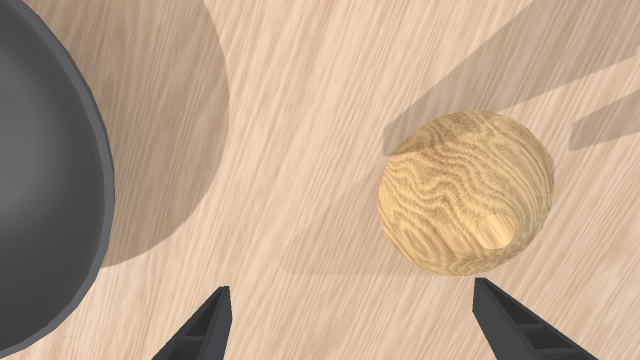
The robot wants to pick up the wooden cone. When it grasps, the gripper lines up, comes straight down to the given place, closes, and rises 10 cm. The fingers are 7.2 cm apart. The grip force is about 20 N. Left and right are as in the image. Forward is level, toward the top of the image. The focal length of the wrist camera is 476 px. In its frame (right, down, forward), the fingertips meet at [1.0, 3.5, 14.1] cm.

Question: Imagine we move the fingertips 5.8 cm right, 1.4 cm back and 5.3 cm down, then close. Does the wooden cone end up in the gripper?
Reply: No

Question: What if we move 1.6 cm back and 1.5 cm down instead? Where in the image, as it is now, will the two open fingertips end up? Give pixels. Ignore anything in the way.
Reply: [240, 318] and [454, 310]

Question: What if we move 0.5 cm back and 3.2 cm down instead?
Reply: [245, 265] and [443, 258]

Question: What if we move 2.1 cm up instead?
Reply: [217, 350] and [501, 340]

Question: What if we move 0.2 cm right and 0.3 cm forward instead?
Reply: [236, 293] and [480, 285]

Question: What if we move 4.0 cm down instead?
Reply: [247, 243] and [438, 237]

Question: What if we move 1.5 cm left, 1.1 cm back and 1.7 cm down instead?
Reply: [195, 302] and [408, 294]
